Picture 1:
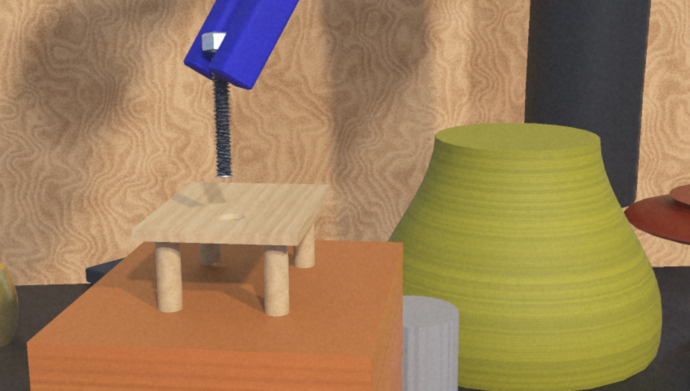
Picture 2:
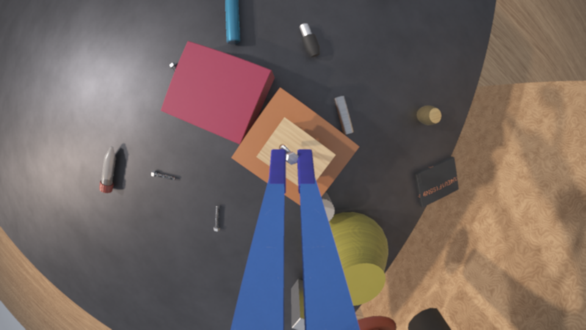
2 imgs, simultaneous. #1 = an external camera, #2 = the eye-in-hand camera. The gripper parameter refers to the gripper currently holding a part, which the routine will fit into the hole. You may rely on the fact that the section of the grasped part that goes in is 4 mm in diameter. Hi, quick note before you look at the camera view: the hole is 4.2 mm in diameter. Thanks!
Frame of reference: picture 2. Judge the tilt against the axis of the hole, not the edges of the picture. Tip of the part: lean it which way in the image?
Right
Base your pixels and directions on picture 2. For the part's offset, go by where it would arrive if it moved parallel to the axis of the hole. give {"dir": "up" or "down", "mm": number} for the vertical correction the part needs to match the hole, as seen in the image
{"dir": "down", "mm": 0.9}
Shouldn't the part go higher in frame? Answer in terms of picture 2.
No
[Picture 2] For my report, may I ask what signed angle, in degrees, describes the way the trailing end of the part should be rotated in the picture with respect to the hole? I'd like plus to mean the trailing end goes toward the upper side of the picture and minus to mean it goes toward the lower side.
+4°
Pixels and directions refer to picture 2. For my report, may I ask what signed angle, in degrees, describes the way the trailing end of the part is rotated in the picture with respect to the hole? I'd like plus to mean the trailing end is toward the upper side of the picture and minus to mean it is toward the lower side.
-4°
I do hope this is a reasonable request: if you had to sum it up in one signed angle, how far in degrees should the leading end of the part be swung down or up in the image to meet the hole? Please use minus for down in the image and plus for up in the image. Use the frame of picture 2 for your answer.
-4°
